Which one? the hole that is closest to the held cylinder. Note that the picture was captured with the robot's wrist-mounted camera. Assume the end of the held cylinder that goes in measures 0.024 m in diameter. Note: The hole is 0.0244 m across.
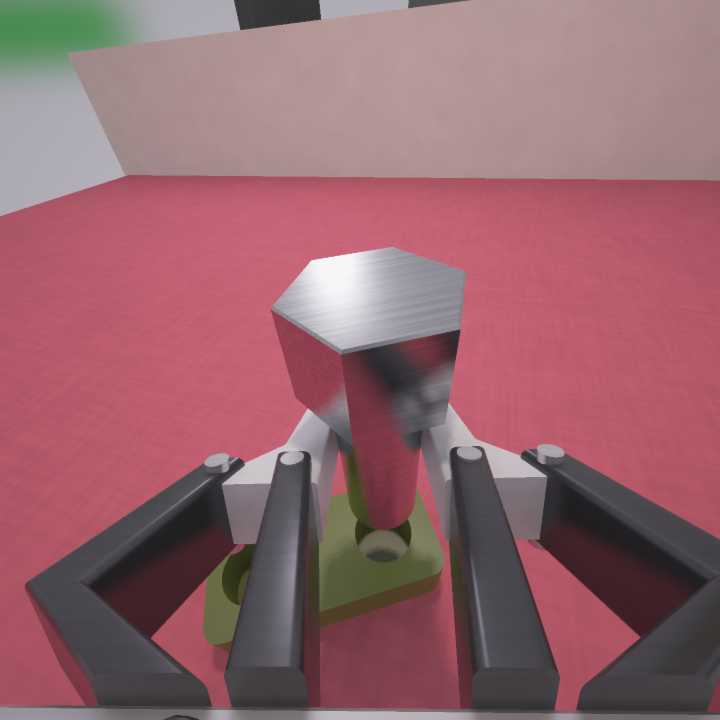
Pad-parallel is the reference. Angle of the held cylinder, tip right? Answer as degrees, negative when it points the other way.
0
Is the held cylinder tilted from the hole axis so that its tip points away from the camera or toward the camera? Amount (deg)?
0 degrees
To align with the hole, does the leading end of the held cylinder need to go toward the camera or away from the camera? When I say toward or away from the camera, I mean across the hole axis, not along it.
Away
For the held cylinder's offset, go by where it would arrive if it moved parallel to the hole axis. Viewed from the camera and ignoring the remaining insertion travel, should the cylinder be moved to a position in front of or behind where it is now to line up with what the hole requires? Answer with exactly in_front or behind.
behind
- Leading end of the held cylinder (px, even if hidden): x=381, y=496
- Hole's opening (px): x=382, y=531
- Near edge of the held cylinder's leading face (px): x=383, y=527
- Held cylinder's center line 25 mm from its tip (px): x=380, y=458
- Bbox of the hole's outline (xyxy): [355, 503, 411, 562]
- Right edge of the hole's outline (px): x=411, y=530
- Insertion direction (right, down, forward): [0.06, 0.75, 0.66]
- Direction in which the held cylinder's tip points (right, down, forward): [0.06, 0.75, 0.66]
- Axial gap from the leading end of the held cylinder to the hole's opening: 33.6 mm
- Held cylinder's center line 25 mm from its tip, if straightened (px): x=380, y=458
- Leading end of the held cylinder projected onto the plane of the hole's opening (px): x=383, y=534
